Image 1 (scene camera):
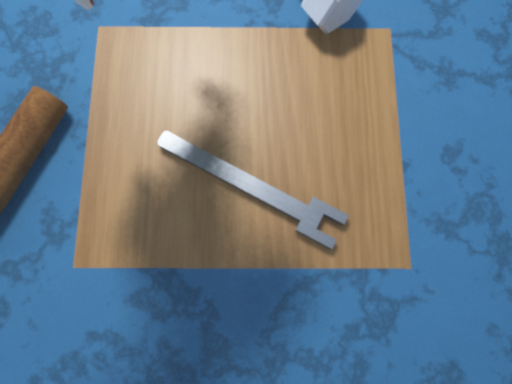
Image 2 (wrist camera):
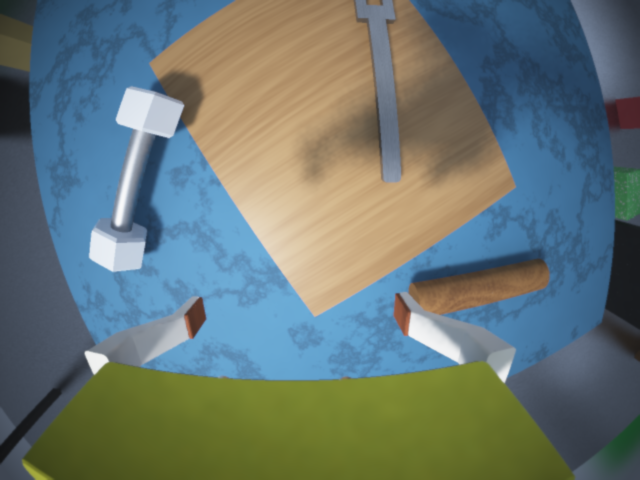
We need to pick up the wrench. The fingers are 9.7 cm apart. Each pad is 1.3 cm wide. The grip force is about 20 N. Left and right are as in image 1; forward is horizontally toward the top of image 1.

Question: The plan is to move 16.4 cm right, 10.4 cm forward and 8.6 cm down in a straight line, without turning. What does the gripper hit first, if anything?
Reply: Nothing
